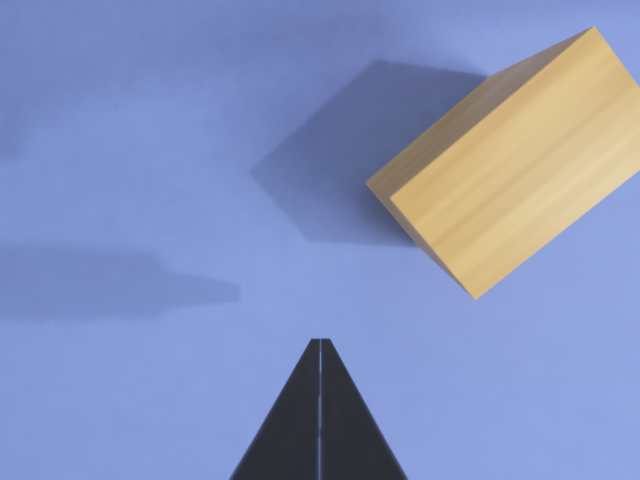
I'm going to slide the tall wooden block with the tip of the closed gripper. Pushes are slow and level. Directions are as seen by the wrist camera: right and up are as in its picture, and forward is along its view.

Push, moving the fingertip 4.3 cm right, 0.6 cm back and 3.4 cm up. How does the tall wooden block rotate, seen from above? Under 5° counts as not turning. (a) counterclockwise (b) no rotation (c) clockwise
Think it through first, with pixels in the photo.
The push goes from [320, 348] to [475, 228].
In the photo, it goes mostly right.
The center of mass is at [483, 166]. Projected to the push's height, it's at [505, 167].
The push's line passes below the center of mass.
Pushing right, below the center of mass, turns it counterclockwise.
Answer: a
